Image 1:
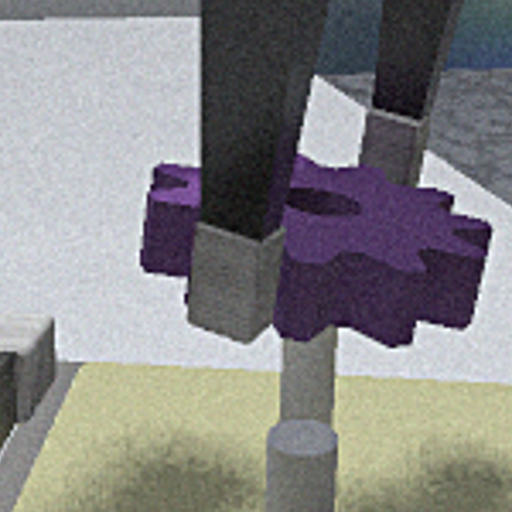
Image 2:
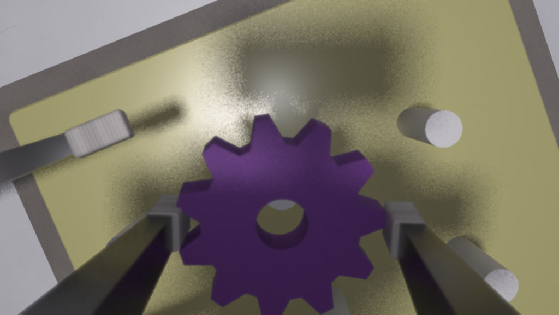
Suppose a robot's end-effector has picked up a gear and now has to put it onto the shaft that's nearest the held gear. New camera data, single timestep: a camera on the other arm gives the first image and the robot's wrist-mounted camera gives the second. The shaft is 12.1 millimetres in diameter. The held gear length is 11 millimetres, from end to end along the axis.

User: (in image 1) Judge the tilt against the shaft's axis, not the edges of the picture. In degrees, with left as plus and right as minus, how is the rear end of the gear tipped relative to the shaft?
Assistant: -7°
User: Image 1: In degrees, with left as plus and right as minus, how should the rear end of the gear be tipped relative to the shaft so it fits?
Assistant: +7°
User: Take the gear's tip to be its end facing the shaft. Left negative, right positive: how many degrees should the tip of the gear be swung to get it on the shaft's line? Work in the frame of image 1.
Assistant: 7°
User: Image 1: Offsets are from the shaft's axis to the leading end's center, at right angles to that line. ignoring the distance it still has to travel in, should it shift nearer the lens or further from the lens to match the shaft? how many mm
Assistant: further from the lens, 1 mm
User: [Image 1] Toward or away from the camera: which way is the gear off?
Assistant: Toward the camera
